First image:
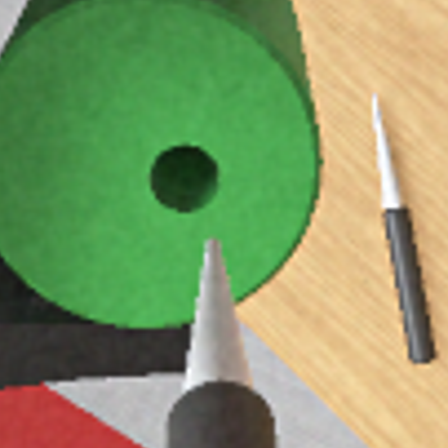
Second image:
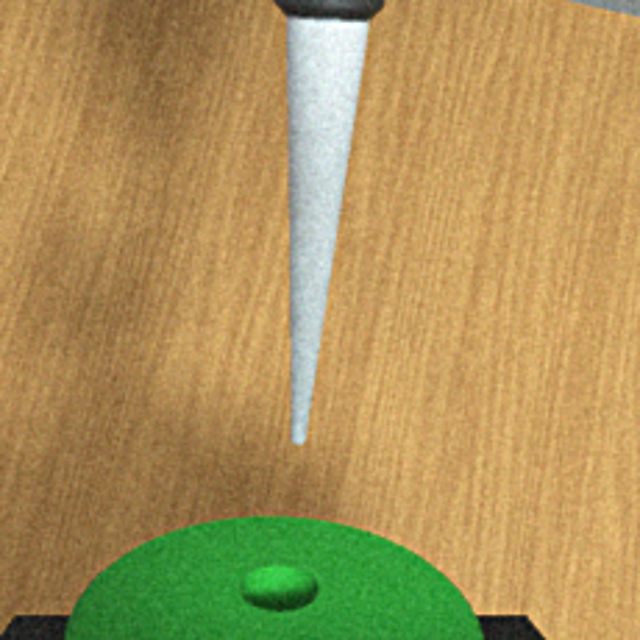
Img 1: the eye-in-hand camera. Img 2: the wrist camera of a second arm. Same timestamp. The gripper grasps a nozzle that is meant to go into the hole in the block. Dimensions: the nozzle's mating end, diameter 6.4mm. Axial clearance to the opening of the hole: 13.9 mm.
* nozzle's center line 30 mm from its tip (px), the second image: (322, 99)
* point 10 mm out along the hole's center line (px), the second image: (280, 495)
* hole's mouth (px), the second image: (279, 588)
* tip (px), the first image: (213, 243)
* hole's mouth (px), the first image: (184, 178)
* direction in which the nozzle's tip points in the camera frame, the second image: [-0.04, 0.91, 0.42]

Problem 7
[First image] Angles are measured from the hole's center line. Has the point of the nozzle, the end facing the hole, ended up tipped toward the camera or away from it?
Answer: Toward the camera

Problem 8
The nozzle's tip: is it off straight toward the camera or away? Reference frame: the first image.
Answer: Toward, by 3°.

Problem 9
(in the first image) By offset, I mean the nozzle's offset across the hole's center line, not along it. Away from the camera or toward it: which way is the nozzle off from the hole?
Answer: away
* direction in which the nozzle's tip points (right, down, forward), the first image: [-0.03, -0.37, 0.93]
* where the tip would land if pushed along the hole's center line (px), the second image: (294, 568)
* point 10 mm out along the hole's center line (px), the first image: (182, 210)
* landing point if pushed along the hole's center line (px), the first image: (213, 198)
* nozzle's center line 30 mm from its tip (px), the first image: (218, 387)
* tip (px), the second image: (298, 441)
